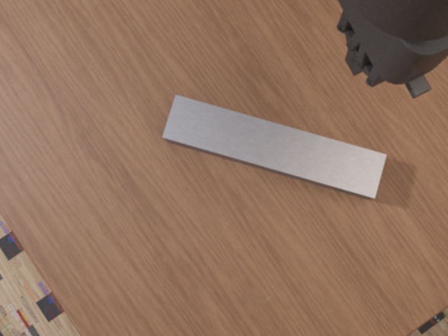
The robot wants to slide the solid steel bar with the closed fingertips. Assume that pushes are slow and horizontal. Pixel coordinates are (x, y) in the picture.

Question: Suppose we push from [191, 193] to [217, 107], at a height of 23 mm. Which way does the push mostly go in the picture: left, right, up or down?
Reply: up

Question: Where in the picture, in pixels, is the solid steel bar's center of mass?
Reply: [273, 148]

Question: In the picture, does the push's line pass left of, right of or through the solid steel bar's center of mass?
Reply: Left of it

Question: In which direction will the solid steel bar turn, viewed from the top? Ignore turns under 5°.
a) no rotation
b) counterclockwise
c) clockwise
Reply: c
